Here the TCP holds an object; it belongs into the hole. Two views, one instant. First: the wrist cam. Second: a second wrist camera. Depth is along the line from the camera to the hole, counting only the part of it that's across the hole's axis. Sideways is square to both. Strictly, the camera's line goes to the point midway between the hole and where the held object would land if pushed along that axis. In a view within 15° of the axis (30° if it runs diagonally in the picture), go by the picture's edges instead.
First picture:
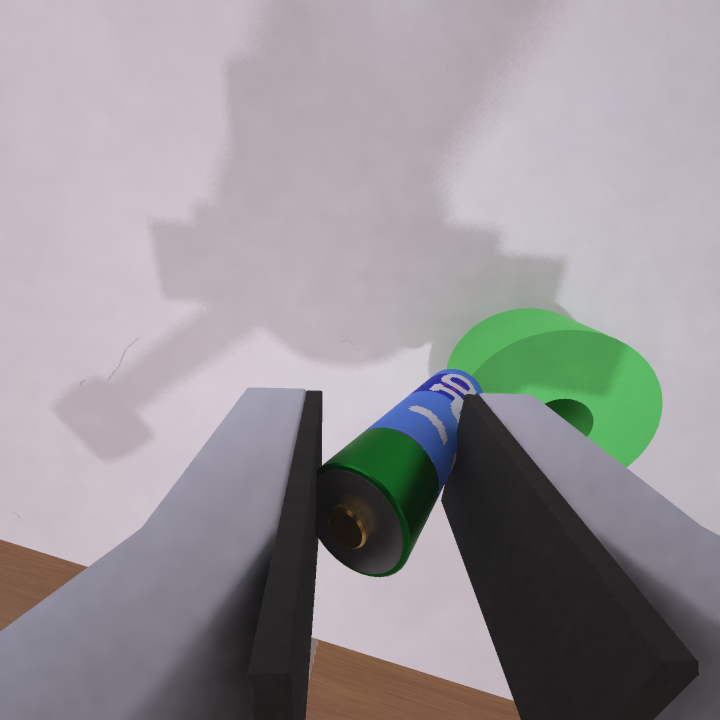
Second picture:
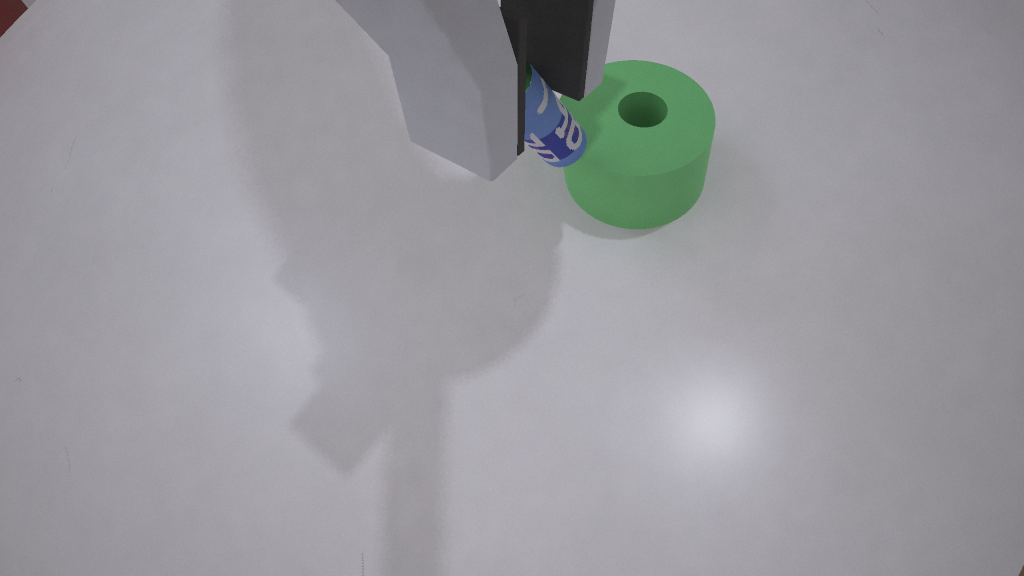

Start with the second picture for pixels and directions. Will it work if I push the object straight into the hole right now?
Not yet. Tilt the object's rear end 15° right and 16° to the far side, pivoting on its tip. Move the object 24.5 mm right and 22.0 mm to the far side. Then guide it straight in.
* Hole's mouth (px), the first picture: [560, 424]
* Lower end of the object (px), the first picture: [453, 395]
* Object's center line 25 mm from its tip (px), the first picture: [421, 435]
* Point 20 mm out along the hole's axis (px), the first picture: [602, 473]
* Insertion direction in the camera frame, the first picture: [0.17, -0.34, 0.92]
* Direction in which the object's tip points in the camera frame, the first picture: [0.51, -0.20, 0.84]
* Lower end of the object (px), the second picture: [563, 144]
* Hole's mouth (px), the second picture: [642, 109]
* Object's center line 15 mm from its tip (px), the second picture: [543, 122]
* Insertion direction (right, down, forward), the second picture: [0.17, 0.43, 0.89]
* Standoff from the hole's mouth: 9.4 mm
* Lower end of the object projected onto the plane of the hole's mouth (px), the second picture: [566, 164]
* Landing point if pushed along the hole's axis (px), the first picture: [449, 381]
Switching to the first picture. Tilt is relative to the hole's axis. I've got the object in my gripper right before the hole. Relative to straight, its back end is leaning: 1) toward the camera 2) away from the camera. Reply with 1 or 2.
1
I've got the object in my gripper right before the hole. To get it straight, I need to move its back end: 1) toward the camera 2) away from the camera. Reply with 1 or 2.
2
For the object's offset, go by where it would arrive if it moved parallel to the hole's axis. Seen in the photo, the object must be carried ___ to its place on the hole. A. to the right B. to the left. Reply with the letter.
A
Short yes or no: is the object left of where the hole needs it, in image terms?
Yes
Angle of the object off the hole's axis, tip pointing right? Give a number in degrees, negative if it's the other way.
13
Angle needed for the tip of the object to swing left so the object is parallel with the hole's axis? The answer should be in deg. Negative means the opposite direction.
13
